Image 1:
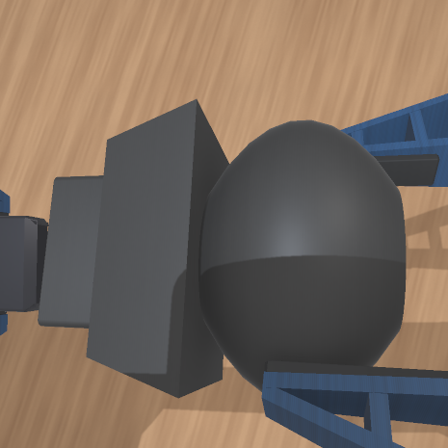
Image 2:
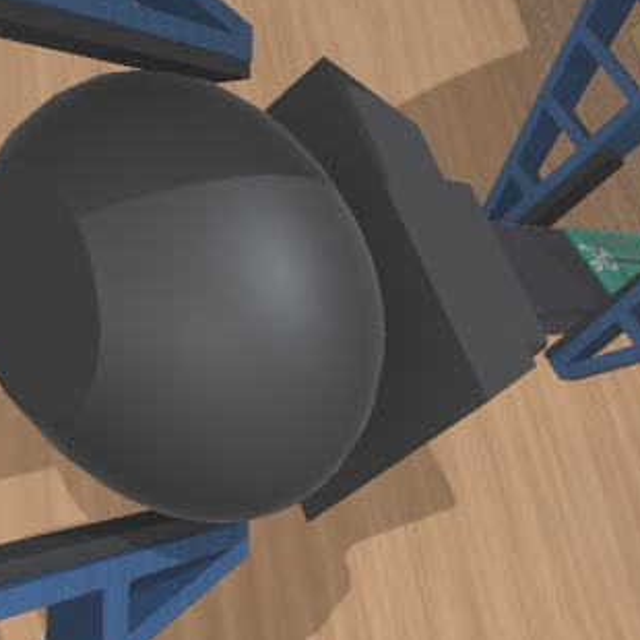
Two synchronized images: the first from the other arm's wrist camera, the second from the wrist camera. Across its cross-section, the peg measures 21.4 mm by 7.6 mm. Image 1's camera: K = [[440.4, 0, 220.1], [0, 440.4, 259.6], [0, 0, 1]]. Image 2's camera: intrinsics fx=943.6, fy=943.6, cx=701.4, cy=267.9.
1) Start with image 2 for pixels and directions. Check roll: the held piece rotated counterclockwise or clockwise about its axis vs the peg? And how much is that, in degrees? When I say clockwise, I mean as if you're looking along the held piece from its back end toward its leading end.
clockwise, 9 degrees
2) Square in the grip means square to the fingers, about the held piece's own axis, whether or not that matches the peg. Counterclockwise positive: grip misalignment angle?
+31°
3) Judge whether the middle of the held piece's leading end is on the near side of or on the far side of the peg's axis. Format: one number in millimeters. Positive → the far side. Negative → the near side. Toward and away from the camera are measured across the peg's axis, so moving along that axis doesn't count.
-0.8
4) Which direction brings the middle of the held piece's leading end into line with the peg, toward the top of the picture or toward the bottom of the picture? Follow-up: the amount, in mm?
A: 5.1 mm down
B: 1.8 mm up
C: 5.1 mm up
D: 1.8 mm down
B
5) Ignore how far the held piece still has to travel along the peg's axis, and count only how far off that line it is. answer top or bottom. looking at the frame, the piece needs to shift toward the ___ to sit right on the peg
top
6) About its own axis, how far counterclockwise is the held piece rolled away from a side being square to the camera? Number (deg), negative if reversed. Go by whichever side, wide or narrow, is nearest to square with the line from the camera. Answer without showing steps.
+31
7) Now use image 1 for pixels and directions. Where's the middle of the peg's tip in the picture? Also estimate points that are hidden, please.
(42, 264)
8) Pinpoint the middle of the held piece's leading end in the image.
(68, 256)
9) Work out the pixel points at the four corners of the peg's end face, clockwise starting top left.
(35, 220), (50, 222), (48, 305), (33, 308)
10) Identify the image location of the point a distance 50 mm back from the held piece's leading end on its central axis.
(293, 258)
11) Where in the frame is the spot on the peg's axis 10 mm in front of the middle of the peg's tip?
(82, 264)
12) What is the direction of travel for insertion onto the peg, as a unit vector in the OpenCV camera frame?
[-0.98, -0.01, 0.22]
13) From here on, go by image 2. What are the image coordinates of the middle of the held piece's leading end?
(471, 288)
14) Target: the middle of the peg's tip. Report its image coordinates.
(490, 278)
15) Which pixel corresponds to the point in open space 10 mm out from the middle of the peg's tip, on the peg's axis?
(452, 278)
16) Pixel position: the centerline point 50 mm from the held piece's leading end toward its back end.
(202, 289)
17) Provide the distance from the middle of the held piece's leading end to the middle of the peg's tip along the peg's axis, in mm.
6.3 mm
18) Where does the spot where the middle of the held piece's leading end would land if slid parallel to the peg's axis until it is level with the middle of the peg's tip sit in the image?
(494, 288)
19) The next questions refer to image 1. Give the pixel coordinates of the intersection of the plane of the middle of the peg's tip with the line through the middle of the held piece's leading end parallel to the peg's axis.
(43, 255)
